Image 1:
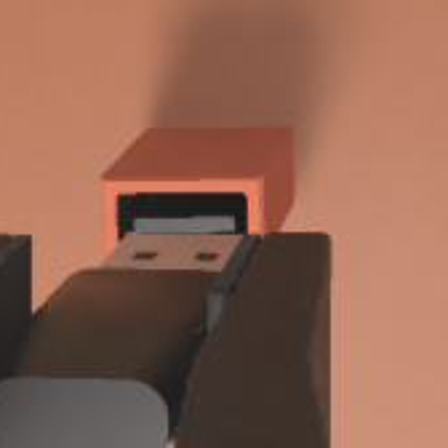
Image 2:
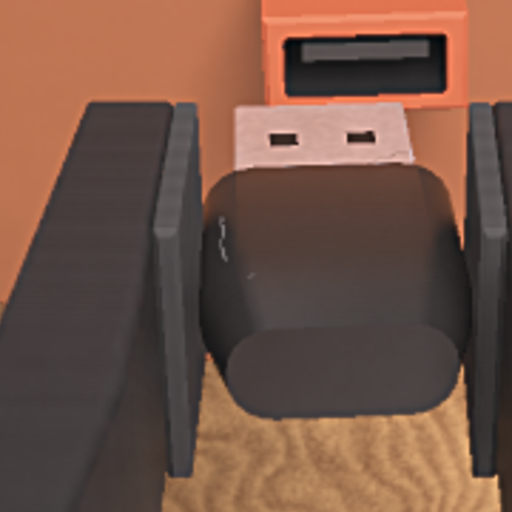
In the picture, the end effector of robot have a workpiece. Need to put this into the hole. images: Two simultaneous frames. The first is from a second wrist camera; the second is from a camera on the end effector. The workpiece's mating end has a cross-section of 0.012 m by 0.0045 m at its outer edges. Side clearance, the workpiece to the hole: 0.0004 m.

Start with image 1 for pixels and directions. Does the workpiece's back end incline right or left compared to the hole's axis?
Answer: Left
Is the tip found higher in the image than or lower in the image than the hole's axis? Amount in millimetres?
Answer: 0 mm
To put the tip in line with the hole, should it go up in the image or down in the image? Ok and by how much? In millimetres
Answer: 0 mm
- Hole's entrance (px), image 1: (182, 218)
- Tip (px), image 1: (194, 257)
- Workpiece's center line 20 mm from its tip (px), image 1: (123, 354)
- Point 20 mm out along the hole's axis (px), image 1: (123, 300)
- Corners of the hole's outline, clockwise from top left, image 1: (115, 192), (247, 191), (248, 244), (117, 245)
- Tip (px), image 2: (318, 131)
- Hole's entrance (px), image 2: (365, 65)
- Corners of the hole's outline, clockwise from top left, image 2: (281, 37), (448, 31), (448, 93), (284, 99)
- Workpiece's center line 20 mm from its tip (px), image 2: (333, 274)
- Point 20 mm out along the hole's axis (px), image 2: (376, 188)
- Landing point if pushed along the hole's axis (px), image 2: (317, 69)
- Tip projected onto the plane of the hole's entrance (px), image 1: (221, 216)
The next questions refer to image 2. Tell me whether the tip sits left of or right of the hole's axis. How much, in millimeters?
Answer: 4 mm left
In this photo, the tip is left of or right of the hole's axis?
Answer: Left
